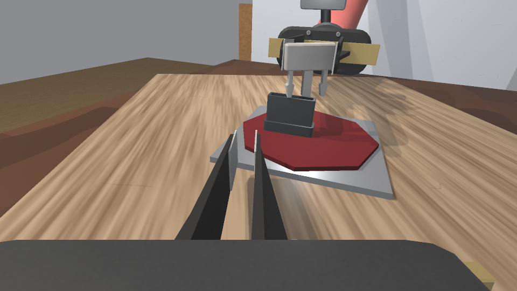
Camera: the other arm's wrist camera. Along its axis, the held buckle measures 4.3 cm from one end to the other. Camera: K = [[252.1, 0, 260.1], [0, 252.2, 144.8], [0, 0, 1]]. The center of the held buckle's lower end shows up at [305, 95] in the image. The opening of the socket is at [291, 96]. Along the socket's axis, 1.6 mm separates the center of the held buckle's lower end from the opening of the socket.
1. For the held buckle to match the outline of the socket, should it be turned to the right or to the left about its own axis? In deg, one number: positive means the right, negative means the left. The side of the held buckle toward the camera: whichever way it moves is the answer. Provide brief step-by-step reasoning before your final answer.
Across its leading end, its midline runs from [286, 96] to [323, 95]
Matched to the socket, that would run from [286, 93] to [324, 97]
So it's rolled about 23° to the right
Answer: -23
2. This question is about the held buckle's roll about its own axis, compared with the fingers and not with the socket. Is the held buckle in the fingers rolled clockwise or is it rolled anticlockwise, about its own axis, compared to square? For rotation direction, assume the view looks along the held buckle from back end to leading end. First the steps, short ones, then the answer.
Across its leading end, its midline runs from [286, 96] to [323, 95]
Square in the fingers, that would run from [286, 93] to [324, 97]
So it's rolled about 23° anticlockwise
Answer: anticlockwise
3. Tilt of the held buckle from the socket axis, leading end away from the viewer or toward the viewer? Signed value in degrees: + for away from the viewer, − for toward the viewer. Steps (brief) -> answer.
If it were straight, the held buckle would be seen about 74° from end-on
It's seen about 70° from end-on
Its back end leans 74 - 70 = 4° toward the viewer, so its leading end points away from the viewer
Answer: +4
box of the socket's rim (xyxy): [270, 92, 313, 100]
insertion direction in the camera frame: [-0.04, 0.88, 0.47]
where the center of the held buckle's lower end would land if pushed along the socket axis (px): [305, 97]
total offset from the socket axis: 11.6 mm
